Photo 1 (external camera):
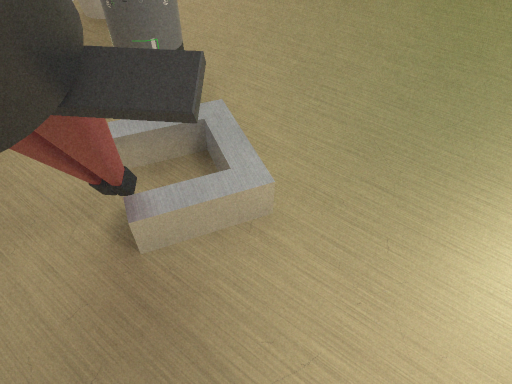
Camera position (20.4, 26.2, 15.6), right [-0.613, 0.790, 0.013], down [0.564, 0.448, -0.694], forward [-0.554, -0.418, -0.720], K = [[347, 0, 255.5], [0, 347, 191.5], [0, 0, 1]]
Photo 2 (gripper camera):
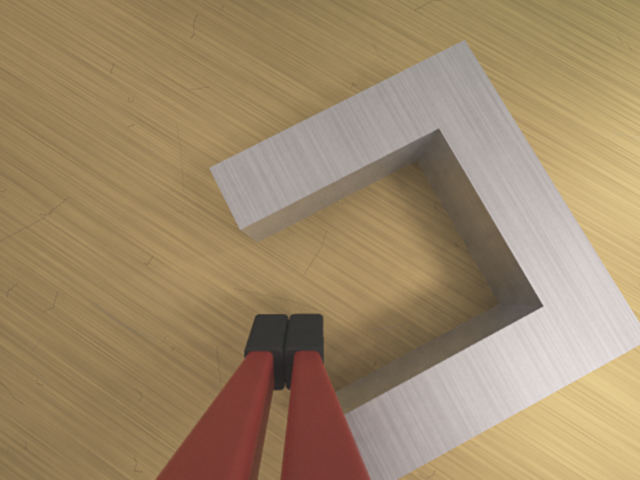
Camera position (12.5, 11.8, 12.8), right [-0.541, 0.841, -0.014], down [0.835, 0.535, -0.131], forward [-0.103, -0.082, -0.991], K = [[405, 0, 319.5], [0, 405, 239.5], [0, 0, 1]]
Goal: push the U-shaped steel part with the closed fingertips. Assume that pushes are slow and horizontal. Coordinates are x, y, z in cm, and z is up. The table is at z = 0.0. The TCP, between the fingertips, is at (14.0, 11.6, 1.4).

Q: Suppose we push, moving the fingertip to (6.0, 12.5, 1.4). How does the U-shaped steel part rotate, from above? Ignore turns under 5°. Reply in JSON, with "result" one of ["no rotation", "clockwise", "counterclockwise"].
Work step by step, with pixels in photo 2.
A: The push goes from (289, 332) to (465, 118).
In photo 2, it goes mostly up.
The center of mass is at (433, 243).
The push's line passes left of the center of mass.
Pushing up, left of the center of mass, turns it clockwise.
Answer: {"result": "clockwise"}
